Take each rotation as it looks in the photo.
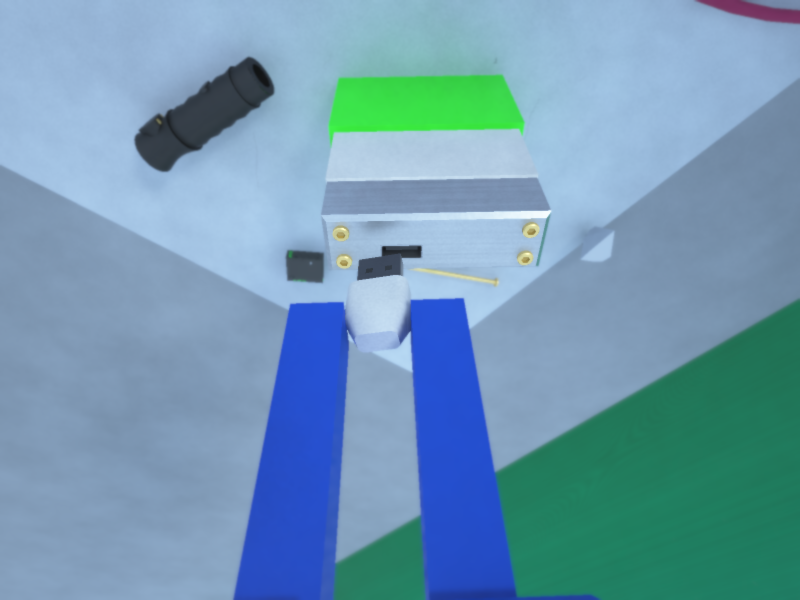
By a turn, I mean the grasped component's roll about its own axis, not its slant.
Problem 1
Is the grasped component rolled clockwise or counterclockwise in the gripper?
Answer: Counterclockwise
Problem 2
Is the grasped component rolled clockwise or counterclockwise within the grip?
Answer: Counterclockwise
